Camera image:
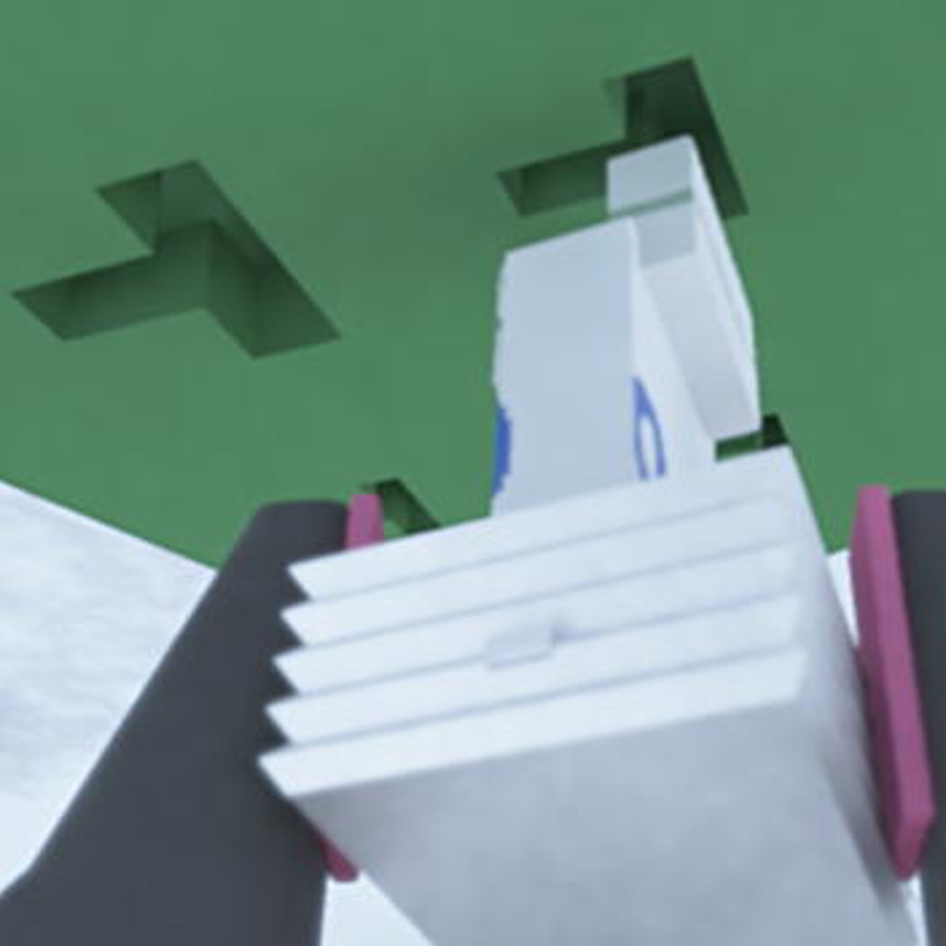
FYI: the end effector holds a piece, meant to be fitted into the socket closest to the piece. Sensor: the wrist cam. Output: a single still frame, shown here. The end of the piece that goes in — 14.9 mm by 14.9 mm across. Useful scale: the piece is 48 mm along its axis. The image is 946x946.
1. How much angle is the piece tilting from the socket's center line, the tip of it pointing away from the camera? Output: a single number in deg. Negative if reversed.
+13

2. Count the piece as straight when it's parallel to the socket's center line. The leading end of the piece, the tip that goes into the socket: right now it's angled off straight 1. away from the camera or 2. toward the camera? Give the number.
1

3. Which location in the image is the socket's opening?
[613, 168]

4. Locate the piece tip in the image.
[614, 255]

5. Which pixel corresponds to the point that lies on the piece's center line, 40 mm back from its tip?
[618, 748]

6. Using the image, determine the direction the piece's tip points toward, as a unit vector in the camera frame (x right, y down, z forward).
[0.02, -0.82, 0.58]

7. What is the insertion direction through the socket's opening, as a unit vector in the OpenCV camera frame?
[0.01, -0.93, 0.38]

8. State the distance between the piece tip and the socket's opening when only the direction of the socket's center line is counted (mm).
7 mm

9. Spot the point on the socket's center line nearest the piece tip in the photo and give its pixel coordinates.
[613, 255]

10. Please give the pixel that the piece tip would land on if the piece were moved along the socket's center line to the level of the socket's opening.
[613, 168]
